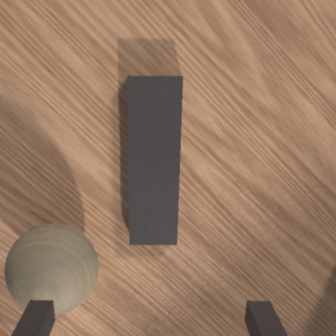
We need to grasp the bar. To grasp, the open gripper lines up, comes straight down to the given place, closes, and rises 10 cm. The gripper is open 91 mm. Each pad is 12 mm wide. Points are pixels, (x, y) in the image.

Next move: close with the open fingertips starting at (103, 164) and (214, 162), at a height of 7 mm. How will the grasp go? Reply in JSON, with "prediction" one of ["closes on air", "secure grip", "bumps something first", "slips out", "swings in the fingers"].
{"prediction": "secure grip"}
